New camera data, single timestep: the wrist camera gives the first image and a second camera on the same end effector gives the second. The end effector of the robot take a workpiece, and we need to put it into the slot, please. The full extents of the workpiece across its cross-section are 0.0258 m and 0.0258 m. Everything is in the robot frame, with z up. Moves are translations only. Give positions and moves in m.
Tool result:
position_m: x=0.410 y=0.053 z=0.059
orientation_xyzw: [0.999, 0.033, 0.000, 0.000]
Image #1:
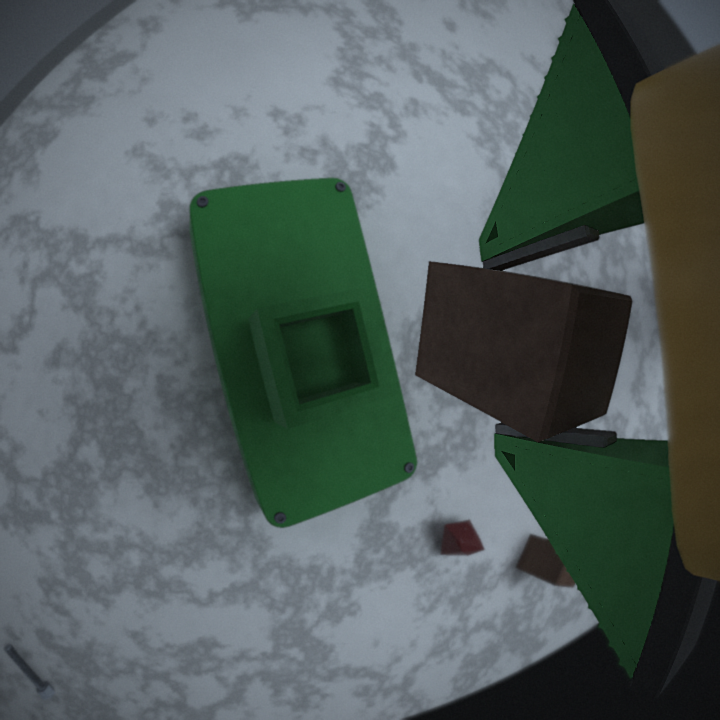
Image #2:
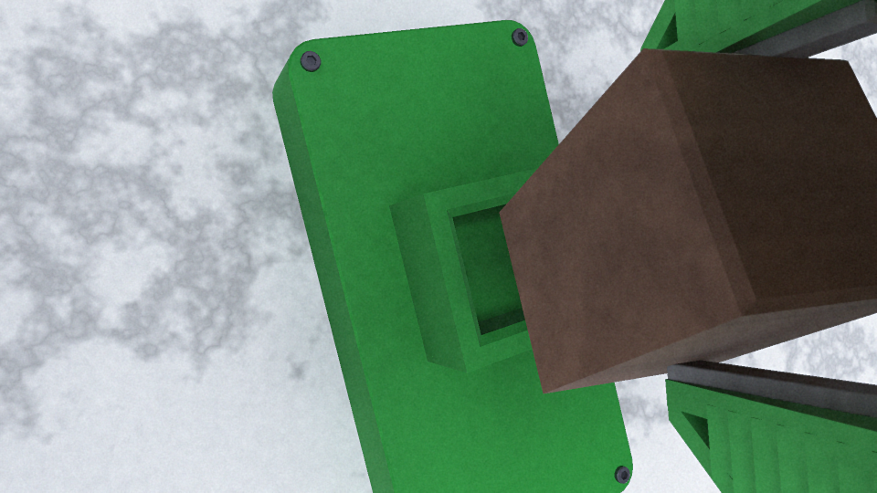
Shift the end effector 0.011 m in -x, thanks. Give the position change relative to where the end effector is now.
x=-0.011 y=0.000 z=0.000

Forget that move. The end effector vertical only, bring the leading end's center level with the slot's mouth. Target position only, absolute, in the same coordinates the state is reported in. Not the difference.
x=0.410 y=0.053 z=0.011
